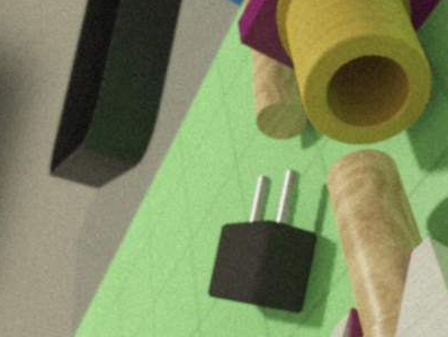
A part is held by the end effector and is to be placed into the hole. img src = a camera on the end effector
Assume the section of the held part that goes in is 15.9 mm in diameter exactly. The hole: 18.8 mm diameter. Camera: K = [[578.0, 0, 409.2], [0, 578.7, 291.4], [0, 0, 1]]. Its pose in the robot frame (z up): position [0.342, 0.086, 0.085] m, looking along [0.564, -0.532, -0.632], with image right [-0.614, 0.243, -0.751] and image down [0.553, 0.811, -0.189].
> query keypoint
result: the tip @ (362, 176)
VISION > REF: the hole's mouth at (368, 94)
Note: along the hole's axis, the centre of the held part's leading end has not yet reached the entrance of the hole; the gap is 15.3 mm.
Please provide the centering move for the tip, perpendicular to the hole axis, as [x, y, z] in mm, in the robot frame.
[-10.3, 0.0, 1.7]
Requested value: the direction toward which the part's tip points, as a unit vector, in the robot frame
[0.01, -1.00, 0.00]
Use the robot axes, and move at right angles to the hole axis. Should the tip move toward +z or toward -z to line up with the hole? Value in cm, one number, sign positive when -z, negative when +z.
-0.17
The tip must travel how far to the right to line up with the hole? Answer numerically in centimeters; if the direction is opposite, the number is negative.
+0.66
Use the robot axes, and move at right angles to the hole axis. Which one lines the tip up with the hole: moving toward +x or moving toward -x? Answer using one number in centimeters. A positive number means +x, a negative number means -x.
-1.03
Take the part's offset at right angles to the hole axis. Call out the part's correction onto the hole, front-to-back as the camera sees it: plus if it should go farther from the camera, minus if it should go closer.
-8.0 mm
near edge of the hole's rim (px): (359, 59)
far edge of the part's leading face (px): (370, 200)
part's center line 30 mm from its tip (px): (394, 286)
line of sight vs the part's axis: 46°
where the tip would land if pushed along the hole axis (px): (349, 130)
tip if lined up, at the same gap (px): (384, 141)
